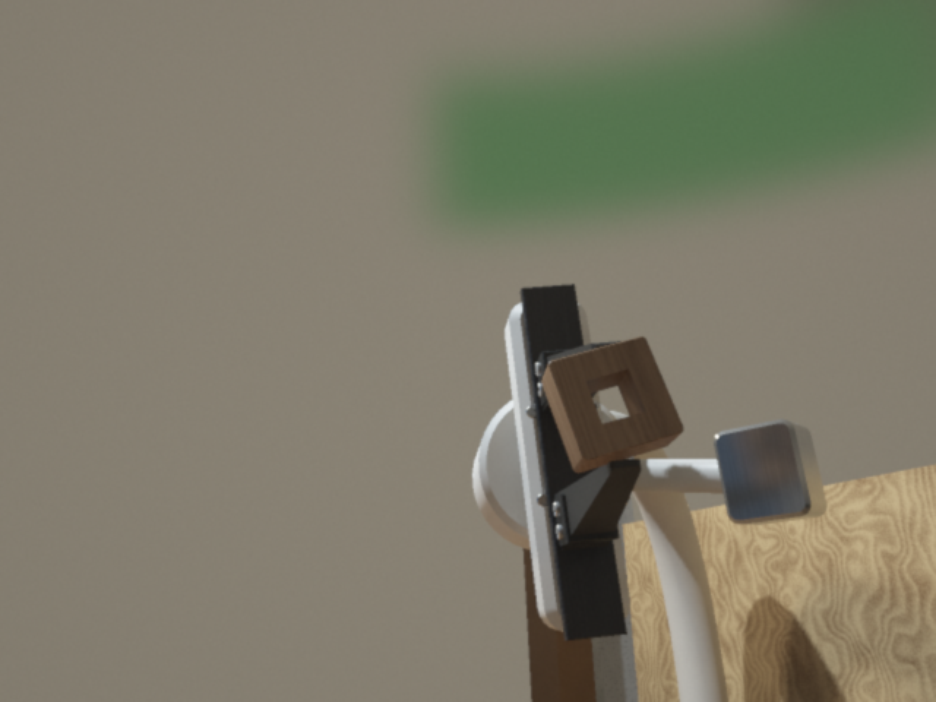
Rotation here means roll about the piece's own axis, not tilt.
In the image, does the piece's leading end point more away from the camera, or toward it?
toward

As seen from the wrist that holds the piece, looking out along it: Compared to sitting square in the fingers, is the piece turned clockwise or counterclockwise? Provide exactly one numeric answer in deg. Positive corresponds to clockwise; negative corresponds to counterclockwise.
+11.1
